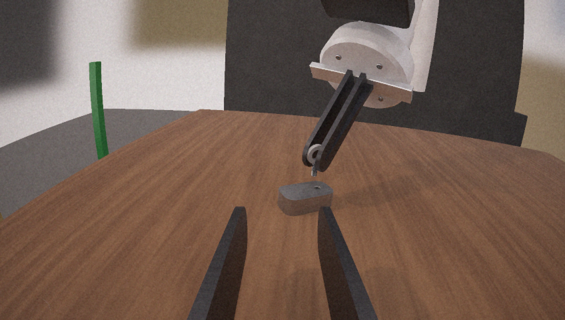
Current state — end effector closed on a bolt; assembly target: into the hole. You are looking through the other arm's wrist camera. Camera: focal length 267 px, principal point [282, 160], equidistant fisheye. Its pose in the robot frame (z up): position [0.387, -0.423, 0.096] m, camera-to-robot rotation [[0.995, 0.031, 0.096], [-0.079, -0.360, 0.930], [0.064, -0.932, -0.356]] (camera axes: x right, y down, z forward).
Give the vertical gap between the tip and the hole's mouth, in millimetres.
9 mm
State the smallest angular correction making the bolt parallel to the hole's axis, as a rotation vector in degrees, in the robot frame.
[-10, 3, 0]
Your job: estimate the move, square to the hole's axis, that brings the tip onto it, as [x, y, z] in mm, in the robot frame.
[2.9, -2.2, 0.0]
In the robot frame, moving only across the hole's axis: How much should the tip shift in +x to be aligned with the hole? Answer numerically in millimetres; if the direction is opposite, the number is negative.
3
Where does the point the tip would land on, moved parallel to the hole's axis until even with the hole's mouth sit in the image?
[312, 186]
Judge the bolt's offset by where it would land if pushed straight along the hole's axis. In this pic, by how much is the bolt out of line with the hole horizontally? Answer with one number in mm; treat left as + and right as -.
+3 mm
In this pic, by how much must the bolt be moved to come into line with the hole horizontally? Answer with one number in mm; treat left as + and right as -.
-3 mm
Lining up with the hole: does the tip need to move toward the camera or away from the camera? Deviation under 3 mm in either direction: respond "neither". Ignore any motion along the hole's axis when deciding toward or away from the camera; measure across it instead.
neither
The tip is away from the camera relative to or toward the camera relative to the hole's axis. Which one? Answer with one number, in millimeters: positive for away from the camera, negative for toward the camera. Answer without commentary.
1
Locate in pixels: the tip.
[313, 175]
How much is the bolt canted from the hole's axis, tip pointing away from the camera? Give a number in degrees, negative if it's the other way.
11
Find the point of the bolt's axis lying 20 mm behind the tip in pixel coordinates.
[316, 150]
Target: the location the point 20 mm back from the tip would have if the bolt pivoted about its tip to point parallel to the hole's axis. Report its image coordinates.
[317, 148]
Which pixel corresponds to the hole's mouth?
[317, 187]
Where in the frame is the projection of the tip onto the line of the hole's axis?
[318, 176]
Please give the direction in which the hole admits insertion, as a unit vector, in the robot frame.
[0.00, 0.00, -1.00]
